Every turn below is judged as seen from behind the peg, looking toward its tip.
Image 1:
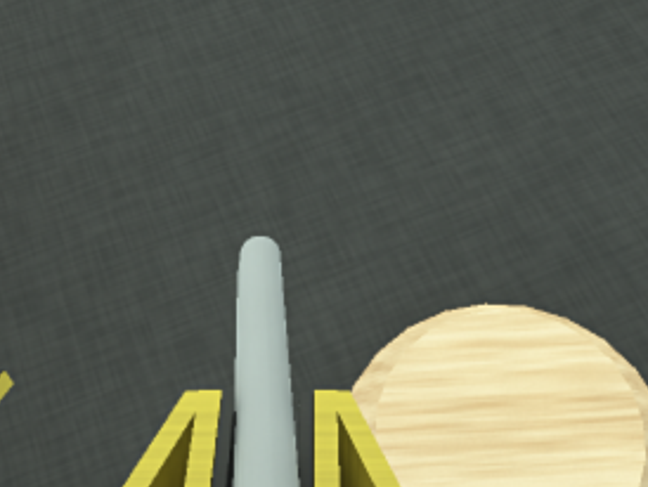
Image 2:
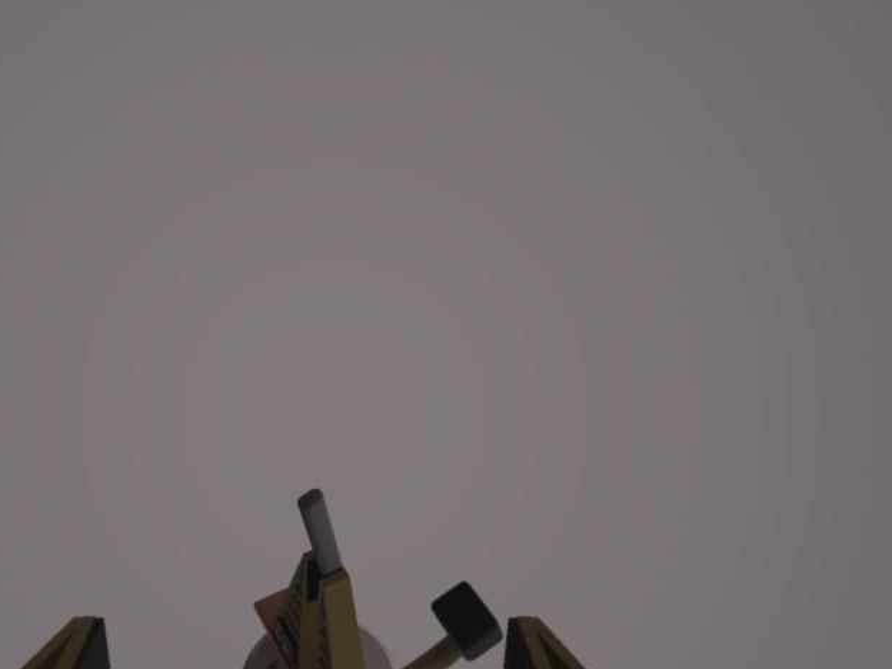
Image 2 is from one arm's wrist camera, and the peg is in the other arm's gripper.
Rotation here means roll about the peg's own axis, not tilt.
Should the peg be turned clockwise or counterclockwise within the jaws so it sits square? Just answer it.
counterclockwise

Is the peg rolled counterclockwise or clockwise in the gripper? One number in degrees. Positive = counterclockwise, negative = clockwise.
-8
